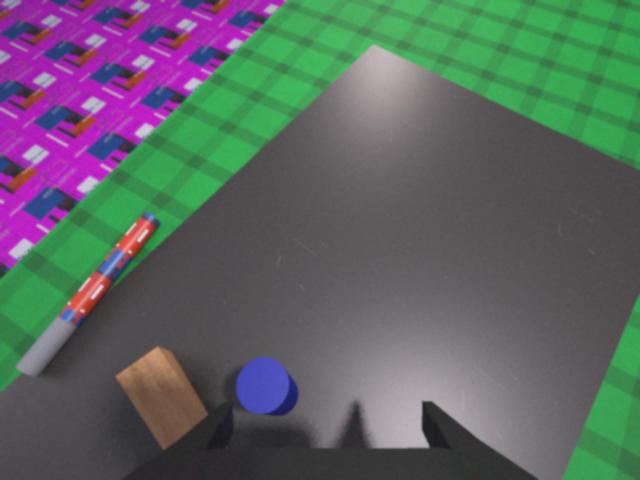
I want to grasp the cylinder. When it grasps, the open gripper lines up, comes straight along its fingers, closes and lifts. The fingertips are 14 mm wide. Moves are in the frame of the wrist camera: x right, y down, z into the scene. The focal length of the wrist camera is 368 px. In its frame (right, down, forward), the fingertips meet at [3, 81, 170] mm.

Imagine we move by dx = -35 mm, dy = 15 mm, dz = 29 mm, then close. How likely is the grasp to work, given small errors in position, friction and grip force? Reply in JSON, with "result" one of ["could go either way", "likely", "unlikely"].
{"result": "could go either way"}

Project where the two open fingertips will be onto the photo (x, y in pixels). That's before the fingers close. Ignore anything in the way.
[182, 416] and [342, 416]

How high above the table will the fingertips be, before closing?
58 mm
